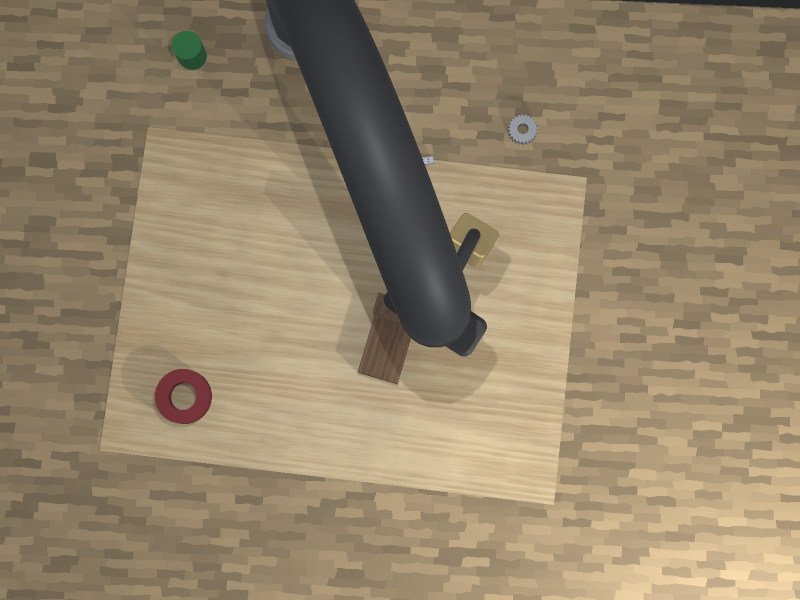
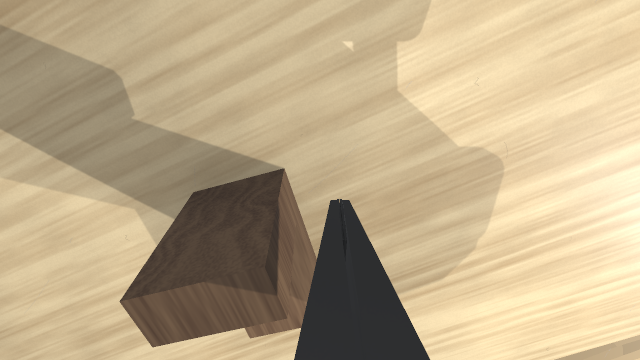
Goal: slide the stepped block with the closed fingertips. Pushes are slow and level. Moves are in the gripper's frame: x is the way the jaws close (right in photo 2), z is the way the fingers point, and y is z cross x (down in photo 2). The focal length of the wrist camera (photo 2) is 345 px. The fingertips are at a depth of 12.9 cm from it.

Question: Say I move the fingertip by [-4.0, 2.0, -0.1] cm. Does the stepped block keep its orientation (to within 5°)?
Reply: No.

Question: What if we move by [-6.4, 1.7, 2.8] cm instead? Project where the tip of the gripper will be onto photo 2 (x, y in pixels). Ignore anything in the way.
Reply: [196, 210]

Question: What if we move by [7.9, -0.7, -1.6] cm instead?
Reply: [582, 231]
